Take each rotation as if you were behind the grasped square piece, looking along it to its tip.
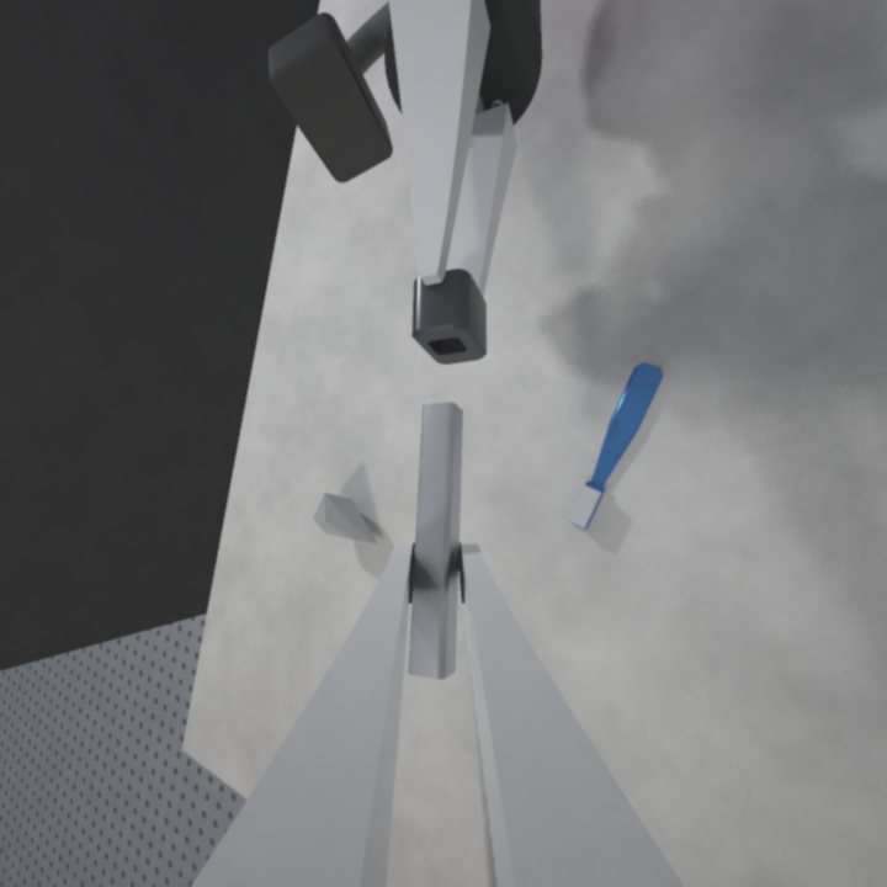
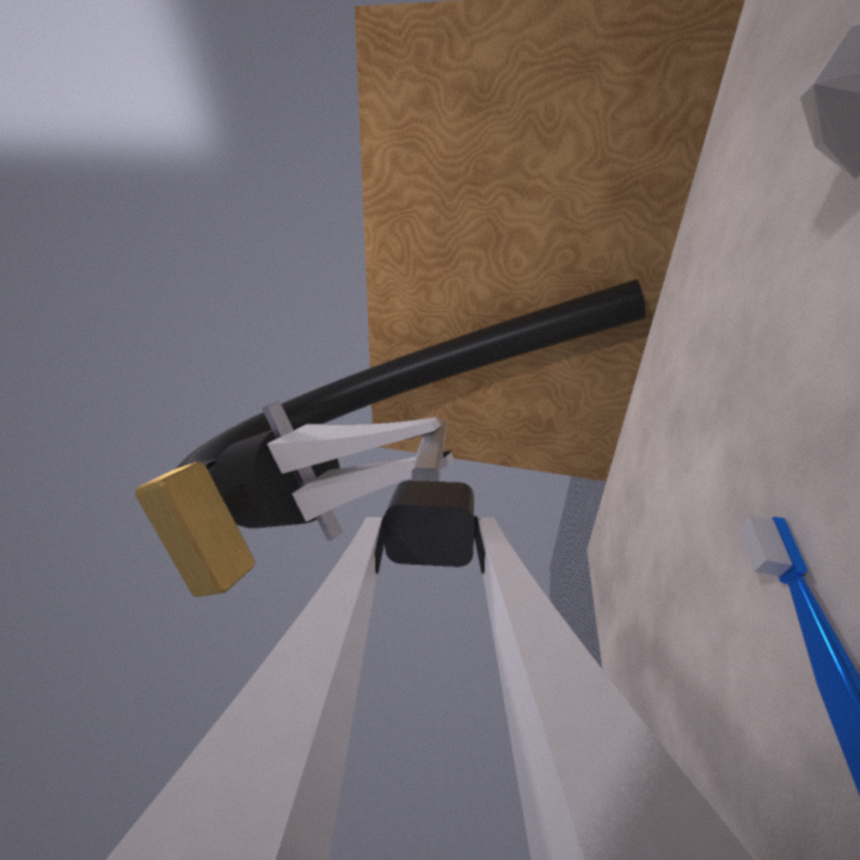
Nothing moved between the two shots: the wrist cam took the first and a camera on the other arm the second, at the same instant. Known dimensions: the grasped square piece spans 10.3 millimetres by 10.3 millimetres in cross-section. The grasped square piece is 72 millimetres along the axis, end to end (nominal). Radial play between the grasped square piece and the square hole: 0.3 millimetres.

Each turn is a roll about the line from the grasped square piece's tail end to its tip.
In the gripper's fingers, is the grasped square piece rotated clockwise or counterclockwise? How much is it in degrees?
Counterclockwise, 23°
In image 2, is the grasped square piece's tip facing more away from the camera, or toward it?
Toward
